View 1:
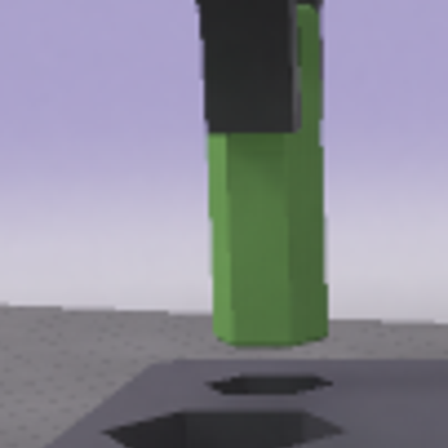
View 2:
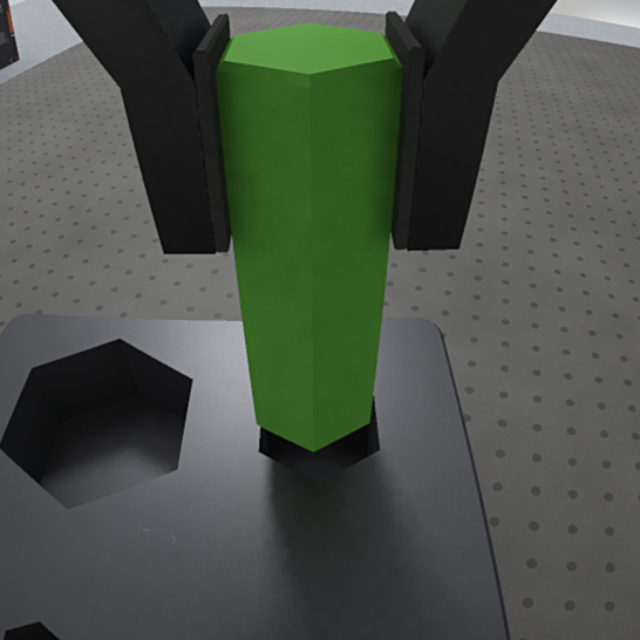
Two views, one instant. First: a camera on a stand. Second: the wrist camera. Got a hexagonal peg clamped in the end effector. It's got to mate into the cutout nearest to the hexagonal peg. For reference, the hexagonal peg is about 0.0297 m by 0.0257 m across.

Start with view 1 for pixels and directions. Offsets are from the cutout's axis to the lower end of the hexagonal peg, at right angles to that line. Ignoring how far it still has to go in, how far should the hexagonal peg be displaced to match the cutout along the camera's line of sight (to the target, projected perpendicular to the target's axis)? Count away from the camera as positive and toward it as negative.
+1.7 mm
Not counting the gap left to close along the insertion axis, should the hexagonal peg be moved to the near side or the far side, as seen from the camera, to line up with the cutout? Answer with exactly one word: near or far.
far
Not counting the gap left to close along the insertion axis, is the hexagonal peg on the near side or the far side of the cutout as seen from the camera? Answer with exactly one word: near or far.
near
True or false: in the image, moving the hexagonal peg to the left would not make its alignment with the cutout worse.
True
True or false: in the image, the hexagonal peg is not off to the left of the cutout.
True
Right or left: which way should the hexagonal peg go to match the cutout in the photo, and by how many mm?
Left, 1.0 mm
